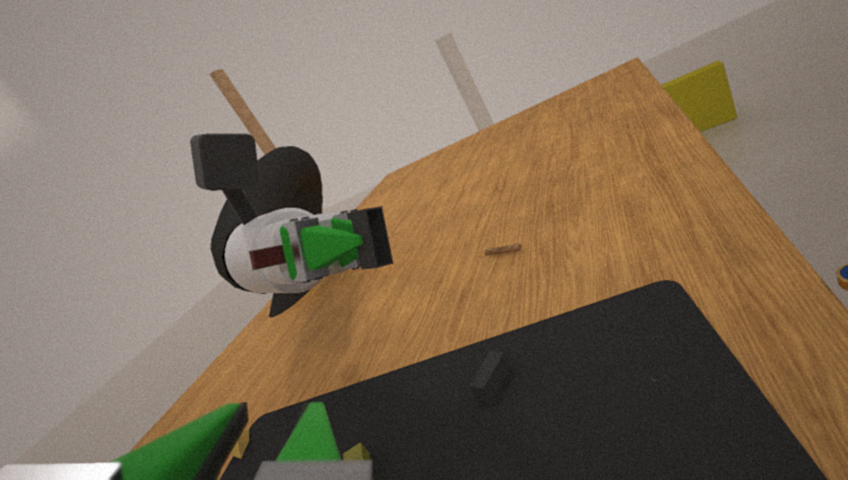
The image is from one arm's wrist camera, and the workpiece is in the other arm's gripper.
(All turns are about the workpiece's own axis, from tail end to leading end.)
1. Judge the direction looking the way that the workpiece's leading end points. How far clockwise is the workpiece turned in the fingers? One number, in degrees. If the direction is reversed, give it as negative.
0
